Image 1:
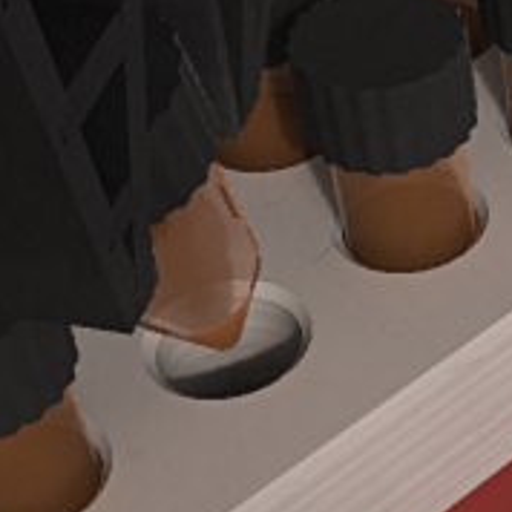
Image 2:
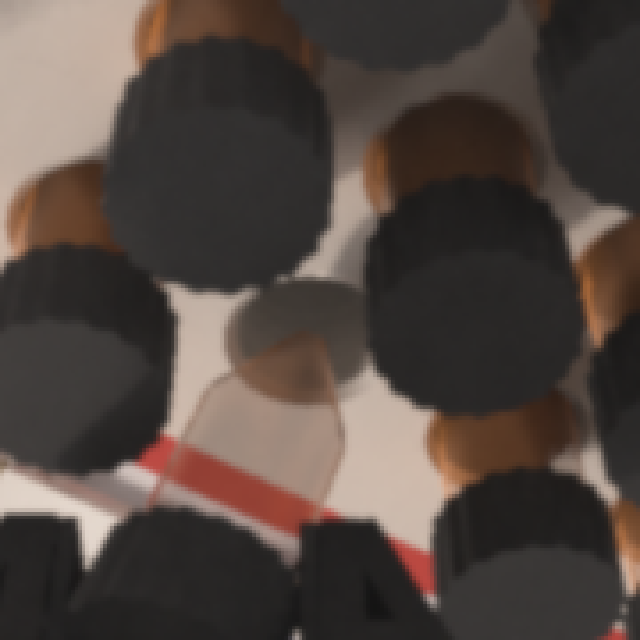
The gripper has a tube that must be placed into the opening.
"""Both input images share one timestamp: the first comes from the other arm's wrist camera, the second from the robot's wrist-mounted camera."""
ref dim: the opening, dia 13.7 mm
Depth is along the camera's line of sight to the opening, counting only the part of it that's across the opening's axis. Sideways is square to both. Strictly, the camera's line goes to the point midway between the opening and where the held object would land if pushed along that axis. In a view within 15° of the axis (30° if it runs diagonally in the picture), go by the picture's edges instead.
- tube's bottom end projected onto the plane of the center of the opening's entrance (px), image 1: (225,339)

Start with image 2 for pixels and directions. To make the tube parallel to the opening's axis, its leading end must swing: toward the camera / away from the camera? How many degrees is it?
0°
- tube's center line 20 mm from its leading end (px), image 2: (242,492)

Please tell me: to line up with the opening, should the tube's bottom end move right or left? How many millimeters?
0.2 mm right

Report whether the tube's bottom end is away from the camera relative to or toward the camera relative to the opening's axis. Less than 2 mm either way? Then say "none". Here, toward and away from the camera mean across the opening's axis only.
none
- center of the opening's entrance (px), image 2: (310,342)
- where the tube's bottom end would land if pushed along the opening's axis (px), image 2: (308,341)
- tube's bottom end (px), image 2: (308,345)
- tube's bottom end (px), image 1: (223,335)
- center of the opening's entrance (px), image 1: (227,338)
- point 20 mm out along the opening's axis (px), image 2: (311,493)
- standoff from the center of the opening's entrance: 0.6 mm
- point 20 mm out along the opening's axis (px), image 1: (181,177)
